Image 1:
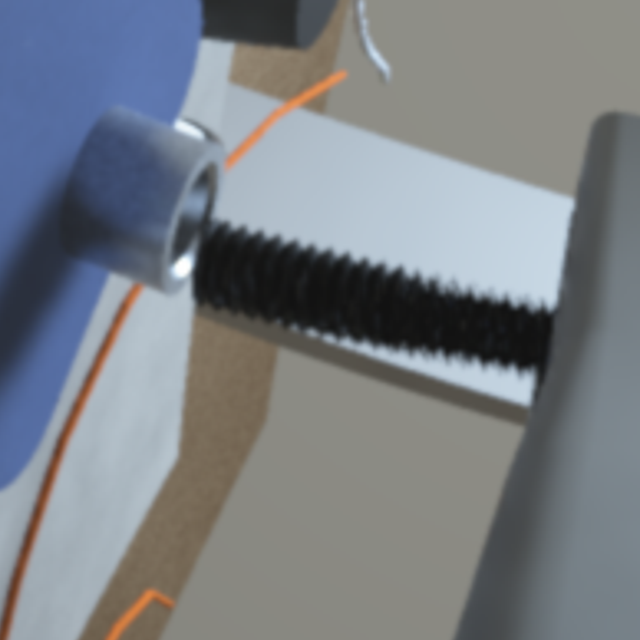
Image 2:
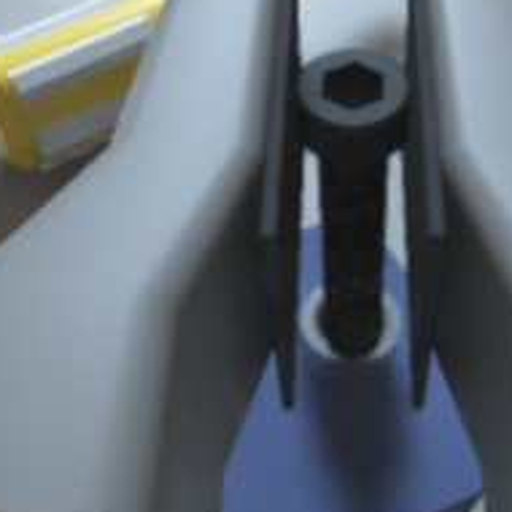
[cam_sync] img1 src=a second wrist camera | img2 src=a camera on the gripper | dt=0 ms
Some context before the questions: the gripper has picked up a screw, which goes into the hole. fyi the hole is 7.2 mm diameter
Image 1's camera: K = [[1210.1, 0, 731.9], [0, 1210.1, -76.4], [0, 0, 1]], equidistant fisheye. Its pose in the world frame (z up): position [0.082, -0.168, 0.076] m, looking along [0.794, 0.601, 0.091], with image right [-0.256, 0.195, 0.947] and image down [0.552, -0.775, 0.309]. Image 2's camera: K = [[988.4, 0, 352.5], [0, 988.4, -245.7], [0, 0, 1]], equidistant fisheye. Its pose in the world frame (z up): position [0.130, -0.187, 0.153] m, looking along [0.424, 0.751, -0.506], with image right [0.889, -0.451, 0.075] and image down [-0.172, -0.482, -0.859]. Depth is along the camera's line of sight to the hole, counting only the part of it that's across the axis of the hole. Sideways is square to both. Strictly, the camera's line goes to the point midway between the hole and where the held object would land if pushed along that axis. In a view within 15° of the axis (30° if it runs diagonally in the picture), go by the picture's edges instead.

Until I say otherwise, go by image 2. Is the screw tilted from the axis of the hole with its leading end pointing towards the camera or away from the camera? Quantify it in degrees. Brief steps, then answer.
If it were straight, the screw would be seen about 26° from end-on
It's seen about 29° from end-on
Its back end leans 29 - 26 = 3° away from the camera, so its leading end points towards the camera
Final answer: towards, 3°
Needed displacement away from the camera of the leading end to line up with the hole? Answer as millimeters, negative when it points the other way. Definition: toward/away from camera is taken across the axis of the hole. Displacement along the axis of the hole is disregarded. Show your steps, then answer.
Image 2: leading end at (353, 336), hole at (351, 319)
Image 1: leading end at (204, 261), hole at (194, 220)
Let g be the gap along the axis, d the offset away from image 2's camera, and s the offset to the right in image 2
s ≈ 0.5 mm
In image 2 it looks -1.8 mm out along the axis: 0.45 g + 0.89 d = -1.8
In image 1 it looks 1.4 mm out along the axis: 0.97 g + 0.2 d + 0.16 s = 1.4
Solving: g = 2.0 mm, d = -3.0 mm
Final answer: +3.0
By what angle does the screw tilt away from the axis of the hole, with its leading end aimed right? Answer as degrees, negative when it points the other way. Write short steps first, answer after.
Leading end at (353, 336)
30 mm back along its center line: (353, 159)
If it were straight, that would be at (381, 177)
The difference has a component of 31.1 px left
At about 12.46 px/mm, that's 31.1 / 12.46 = 2.5 mm
Its back end leans asin(2.5 / 30) = 5° that way, so its leading end points right
Final answer: +5
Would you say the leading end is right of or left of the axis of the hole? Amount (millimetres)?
right, 0.5 mm
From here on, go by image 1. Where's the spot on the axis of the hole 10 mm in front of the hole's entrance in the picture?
(335, 272)
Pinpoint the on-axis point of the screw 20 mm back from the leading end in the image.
(508, 334)
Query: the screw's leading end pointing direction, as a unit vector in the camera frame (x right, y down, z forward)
[-0.97, -0.22, -0.11]
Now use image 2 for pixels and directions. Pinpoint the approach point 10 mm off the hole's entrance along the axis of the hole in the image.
(359, 275)
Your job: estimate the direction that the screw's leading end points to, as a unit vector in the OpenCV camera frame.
[0.00, 0.89, 0.46]
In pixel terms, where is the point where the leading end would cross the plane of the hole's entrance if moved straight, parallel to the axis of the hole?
(351, 344)
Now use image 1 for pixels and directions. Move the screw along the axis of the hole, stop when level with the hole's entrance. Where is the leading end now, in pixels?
(176, 250)
